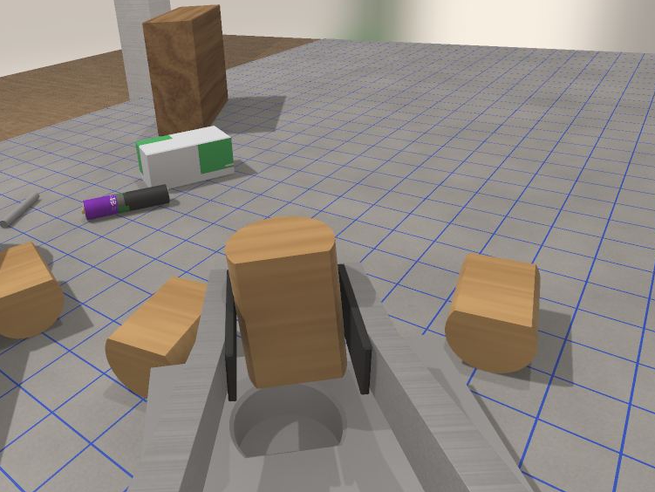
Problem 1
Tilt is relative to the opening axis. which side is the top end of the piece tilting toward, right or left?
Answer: left

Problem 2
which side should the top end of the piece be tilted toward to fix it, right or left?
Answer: right

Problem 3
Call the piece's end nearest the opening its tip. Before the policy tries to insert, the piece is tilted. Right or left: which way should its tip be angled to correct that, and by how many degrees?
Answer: Left, 4 degrees

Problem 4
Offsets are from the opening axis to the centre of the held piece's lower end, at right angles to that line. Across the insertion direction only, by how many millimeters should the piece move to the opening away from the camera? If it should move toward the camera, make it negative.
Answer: -9.7 mm

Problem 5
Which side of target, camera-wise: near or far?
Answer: Far.

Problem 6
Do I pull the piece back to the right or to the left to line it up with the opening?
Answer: left

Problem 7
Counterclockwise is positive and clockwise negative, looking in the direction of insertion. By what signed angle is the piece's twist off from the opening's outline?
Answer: -4°

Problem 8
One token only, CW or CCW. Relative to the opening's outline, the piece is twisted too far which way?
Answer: CW
